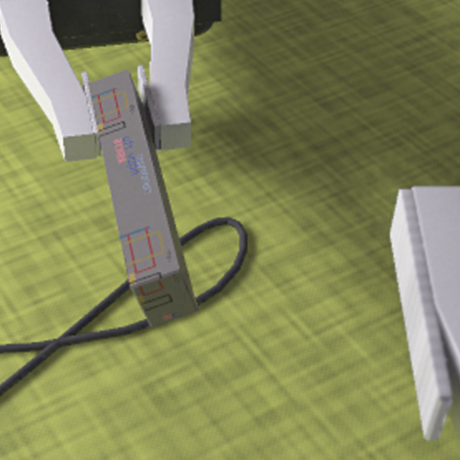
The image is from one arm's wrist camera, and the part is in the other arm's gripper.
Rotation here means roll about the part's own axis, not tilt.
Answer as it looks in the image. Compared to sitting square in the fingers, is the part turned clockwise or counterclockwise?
counterclockwise

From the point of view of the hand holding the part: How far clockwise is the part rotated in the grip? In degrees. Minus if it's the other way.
16
